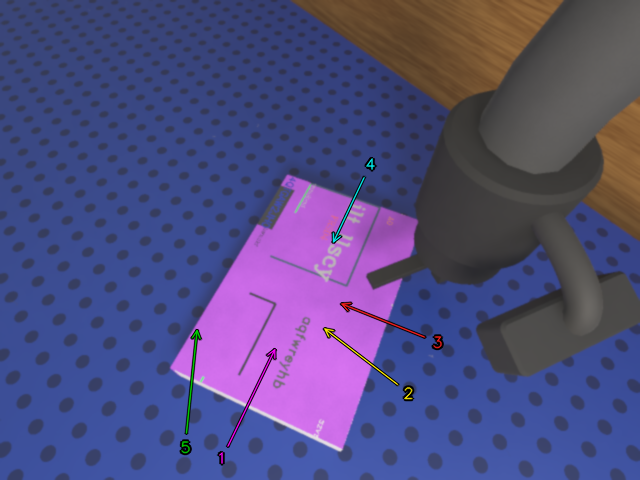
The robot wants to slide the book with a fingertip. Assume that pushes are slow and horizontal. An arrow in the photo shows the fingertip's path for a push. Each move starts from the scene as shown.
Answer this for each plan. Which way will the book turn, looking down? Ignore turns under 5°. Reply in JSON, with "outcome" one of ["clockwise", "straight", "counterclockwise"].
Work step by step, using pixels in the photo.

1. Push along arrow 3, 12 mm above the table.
Center of mass: (309, 292)
Path: (424, 337) to (342, 304)
The line of the push goes through the center of mass.
That leaves almost no lever to turn it.
Answer: {"outcome": "straight"}

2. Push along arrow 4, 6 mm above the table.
Center of mass: (309, 292)
Path: (364, 177) to (333, 241)
Looking along the push, its line passes 1 mm right of the center of mass.
That leaves almost no lever to turn it.
Answer: {"outcome": "straight"}
